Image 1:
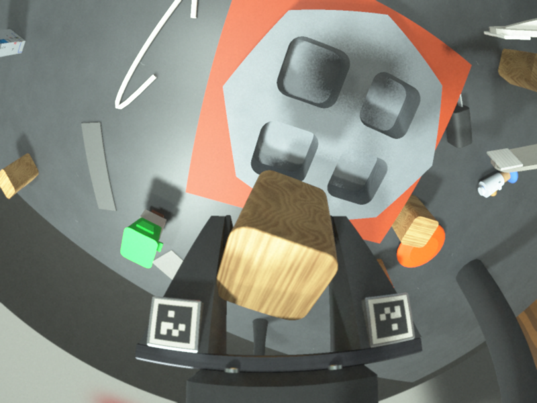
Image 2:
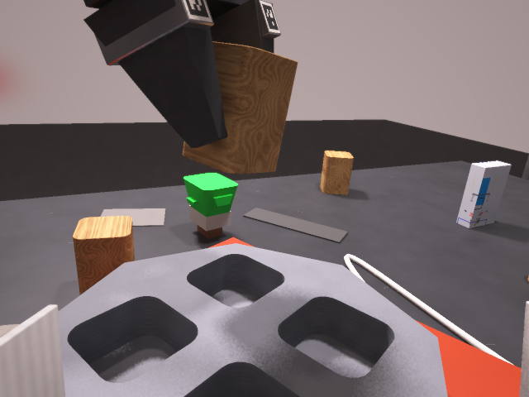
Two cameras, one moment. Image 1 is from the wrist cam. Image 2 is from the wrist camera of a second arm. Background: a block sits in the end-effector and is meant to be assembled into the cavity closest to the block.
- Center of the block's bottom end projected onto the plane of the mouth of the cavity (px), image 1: (280, 163)
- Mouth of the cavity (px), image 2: (236, 277)
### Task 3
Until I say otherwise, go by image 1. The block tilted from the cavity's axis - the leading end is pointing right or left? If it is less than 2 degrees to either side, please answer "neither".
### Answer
Right
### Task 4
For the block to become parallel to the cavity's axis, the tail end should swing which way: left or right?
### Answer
Right
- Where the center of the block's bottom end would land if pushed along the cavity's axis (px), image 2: (225, 271)
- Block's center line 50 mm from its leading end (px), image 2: (248, 55)
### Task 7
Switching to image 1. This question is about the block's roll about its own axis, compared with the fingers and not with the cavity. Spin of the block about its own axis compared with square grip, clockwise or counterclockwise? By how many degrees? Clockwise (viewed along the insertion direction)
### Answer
Clockwise, 18 degrees
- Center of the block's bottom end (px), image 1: (284, 210)
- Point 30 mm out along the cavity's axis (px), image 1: (286, 171)
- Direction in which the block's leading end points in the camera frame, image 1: [0.13, -0.43, 0.89]
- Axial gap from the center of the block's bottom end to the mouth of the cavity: 61 mm
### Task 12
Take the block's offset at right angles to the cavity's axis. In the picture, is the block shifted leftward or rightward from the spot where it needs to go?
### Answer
It's shifted leftward.
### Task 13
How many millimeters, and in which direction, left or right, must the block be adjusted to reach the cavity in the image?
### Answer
3 mm, right
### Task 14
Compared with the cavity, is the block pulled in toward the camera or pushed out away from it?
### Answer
Pushed out
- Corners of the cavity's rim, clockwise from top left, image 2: (179, 277), (235, 250), (291, 277), (237, 312)
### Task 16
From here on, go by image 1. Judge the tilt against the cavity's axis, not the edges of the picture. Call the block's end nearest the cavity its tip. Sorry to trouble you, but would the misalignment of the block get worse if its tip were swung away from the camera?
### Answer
Yes
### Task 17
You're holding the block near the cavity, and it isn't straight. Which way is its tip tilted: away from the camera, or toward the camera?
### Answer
away
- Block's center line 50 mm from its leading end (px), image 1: (272, 278)
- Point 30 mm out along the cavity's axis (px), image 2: (238, 225)
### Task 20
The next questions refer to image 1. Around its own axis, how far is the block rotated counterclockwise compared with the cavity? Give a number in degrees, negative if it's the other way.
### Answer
-1
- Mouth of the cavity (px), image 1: (284, 154)
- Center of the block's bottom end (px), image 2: (229, 162)
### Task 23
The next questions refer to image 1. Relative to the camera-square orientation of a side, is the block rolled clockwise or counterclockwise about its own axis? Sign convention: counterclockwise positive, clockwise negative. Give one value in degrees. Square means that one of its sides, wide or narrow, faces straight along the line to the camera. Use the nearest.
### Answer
-12
